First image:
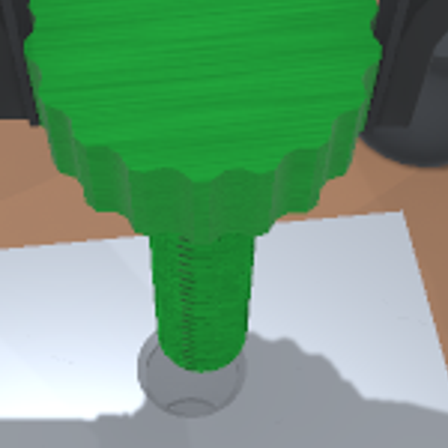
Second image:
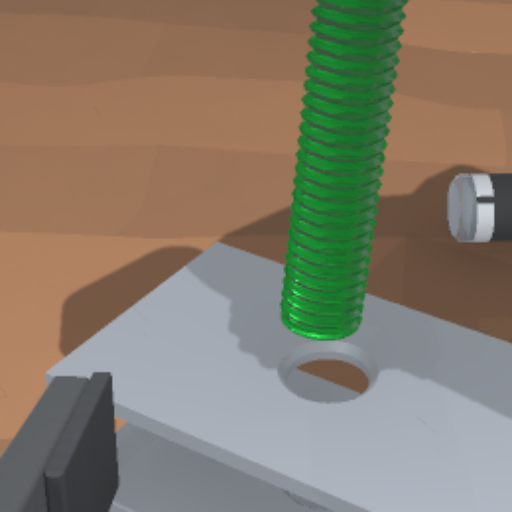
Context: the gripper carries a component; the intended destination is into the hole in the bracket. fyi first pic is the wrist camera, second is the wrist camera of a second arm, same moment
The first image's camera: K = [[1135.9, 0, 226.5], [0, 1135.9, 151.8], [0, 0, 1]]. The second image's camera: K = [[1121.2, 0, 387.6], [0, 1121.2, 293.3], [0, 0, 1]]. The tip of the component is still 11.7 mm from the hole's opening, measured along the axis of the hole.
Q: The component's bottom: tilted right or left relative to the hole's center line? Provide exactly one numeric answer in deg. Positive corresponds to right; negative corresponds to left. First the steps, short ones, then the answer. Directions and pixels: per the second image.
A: Bottom at (320, 320)
50 mm back along its center line: (351, 69)
If it were straight, that would be at (325, 77)
The difference has a component of 25.7 px right
At about 5.93 px/mm, that's 25.7 / 5.93 = 4.3 mm
Its top leans asin(4.3 / 50) = 5° that way, so its bottom points left
So: -5
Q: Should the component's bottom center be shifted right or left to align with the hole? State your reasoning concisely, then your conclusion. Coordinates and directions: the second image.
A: Bottom at (320, 320), hole at (328, 370)
Gap along the axis ≈ 11.7 mm
Pushed straight in, it lands at (319, 368)
Its miss has a component of 9.5 px left
Scale that way ≈ 5.07 px/mm
Offset = 9.5 / 5.07 = 1.9 mm
So: right
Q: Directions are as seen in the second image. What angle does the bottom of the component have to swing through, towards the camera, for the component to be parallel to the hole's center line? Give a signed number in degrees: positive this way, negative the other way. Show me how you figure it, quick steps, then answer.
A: If it were straight, the component would be seen about 54° from end-on
It's seen about 60° from end-on
Its top leans 60 - 54 = 6° away from the camera, so its bottom points towards the camera
So: -6
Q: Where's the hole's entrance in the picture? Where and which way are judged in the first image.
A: (191, 366)
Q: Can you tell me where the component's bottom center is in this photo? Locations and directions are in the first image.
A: (202, 331)
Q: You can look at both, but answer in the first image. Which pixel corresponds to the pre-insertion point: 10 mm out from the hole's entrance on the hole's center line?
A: (192, 339)
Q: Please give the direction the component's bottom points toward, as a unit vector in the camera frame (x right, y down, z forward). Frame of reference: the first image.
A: [-0.02, 0.51, 0.86]
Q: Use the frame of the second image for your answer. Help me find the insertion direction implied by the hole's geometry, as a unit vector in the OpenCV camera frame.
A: [-0.05, 0.82, 0.56]
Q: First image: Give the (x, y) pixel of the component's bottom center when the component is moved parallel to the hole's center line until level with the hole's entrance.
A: (201, 362)
